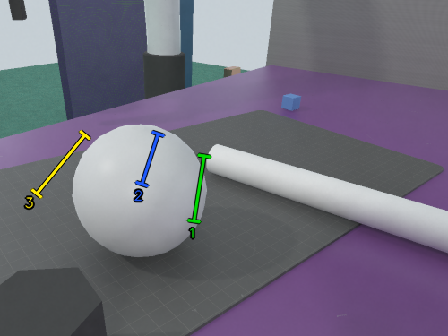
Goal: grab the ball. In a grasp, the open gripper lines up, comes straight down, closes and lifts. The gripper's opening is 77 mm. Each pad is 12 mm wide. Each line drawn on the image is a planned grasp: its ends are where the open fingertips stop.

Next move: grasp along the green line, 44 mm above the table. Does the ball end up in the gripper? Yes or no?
No
